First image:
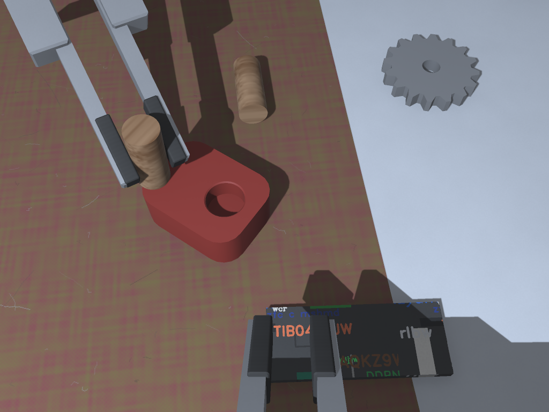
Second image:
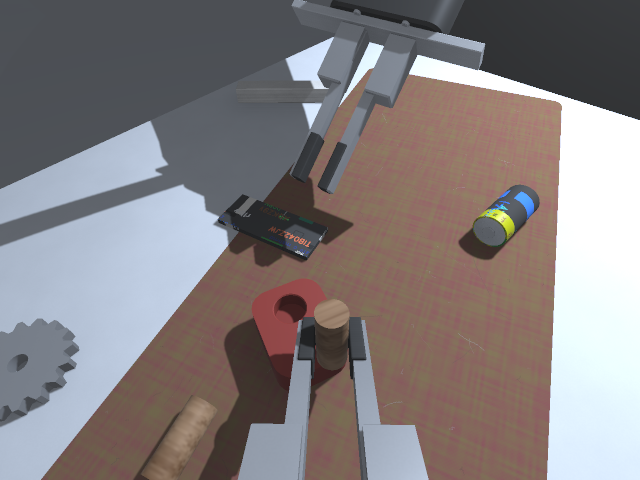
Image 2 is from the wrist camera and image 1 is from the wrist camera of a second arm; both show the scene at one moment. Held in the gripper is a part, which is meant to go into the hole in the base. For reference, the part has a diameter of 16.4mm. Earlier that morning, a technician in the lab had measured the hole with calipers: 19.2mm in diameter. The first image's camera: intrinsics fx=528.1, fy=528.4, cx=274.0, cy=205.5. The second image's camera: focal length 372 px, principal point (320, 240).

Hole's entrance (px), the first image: (225, 198)
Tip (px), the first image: (153, 175)
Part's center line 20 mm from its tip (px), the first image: (147, 153)
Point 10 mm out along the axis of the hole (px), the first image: (223, 187)
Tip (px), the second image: (331, 355)
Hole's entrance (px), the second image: (289, 308)
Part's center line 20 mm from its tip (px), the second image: (331, 335)
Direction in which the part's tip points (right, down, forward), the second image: [0.03, 0.72, 0.69]
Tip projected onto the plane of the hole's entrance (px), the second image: (331, 356)
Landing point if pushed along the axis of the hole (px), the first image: (154, 176)
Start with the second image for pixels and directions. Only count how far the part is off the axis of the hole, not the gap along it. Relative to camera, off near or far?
Near
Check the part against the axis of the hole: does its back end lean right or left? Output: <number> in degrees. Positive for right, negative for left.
-1
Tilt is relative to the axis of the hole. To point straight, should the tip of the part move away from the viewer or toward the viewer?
away
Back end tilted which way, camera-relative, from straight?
Away from the camera.
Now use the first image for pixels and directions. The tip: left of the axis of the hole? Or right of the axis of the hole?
Left
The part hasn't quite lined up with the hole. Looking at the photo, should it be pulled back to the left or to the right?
It should be pulled back to the right.
